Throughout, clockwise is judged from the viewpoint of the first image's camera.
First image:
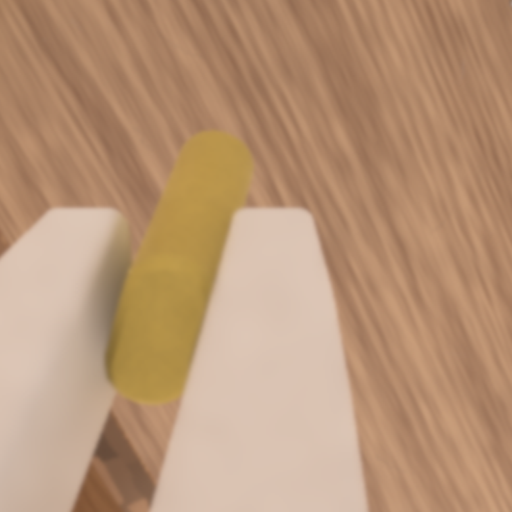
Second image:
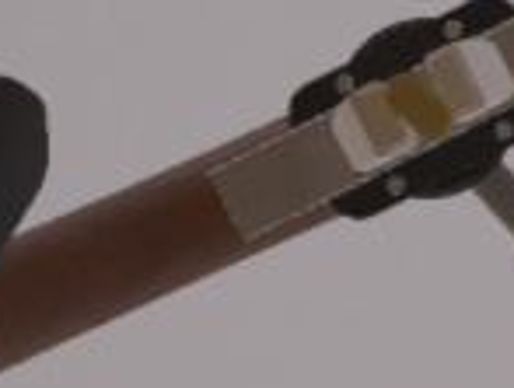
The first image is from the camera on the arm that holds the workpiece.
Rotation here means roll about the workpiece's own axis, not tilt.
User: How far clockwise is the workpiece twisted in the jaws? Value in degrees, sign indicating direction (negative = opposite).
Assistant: 19
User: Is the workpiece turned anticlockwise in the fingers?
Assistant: No
